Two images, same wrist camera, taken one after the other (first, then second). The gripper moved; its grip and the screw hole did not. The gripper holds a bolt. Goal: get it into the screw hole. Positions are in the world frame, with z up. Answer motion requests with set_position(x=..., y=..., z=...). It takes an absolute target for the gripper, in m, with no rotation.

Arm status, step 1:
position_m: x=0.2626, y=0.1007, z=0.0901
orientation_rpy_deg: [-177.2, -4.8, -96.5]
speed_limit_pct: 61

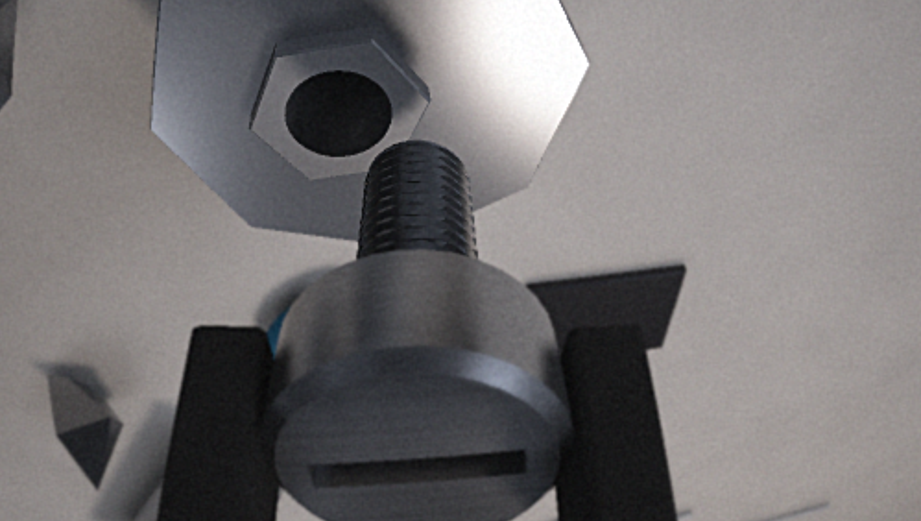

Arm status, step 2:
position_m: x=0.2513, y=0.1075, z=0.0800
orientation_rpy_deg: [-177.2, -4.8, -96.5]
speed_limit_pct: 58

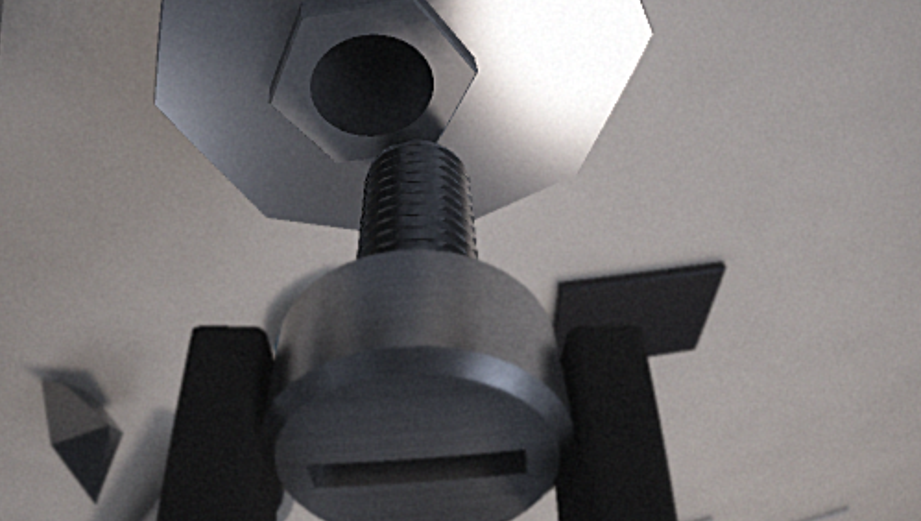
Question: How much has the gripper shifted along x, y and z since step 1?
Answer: x=-0.0113, y=0.0068, z=-0.0101
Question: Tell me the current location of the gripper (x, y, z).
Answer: x=0.2513, y=0.1075, z=0.0800
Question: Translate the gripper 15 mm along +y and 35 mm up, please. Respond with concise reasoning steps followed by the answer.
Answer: Now at x=0.2513, y=0.1075, z=0.0800
Move by x=0.0000, y=0.0150, z=0.0350
x: 0.2513 + 0.0000 = 0.2513
y: 0.1075 + 0.0150 = 0.1225
z: 0.0800 + 0.0350 = 0.1150
=> set_position(x=0.2513, y=0.1225, z=0.1150)
